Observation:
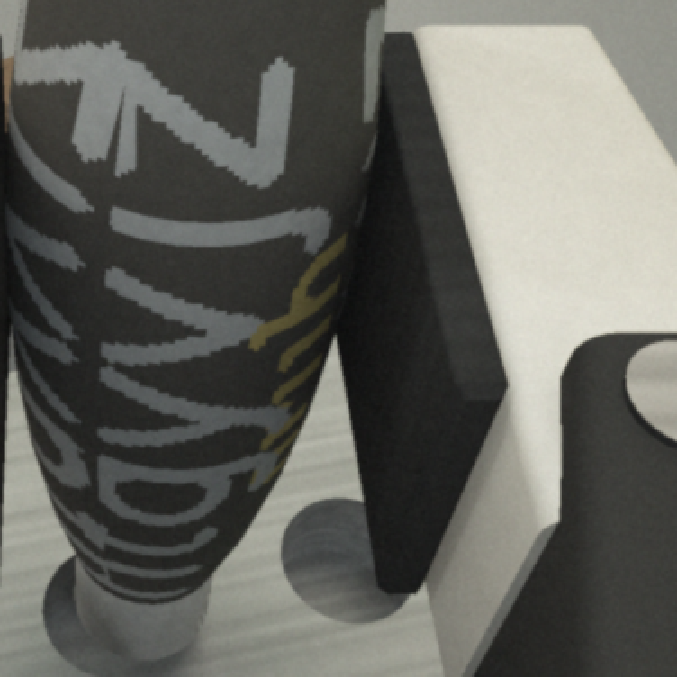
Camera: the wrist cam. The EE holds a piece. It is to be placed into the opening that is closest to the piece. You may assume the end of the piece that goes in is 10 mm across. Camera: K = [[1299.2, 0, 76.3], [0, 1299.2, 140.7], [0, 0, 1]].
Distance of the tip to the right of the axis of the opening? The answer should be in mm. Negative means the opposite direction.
2
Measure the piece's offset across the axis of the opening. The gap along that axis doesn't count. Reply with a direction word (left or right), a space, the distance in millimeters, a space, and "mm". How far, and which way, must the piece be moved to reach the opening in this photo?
left 2 mm
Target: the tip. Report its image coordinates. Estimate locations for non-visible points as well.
(141, 598)
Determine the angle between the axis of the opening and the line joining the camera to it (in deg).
25 degrees
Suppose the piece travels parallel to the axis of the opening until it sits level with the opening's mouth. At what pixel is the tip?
(140, 605)
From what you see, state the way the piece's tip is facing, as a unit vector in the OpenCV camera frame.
[-0.02, 0.73, 0.68]
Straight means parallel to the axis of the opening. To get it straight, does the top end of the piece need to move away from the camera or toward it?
Toward
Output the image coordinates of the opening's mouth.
(111, 608)
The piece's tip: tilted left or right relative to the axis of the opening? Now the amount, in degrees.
Left, 1 degree
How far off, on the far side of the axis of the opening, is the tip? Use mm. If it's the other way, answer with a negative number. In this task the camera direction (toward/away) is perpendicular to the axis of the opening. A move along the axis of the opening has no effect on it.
1
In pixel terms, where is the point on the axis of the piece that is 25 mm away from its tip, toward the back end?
(161, 400)
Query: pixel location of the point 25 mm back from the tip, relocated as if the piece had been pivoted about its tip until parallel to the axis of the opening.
(156, 417)
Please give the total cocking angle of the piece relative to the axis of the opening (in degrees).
3 degrees
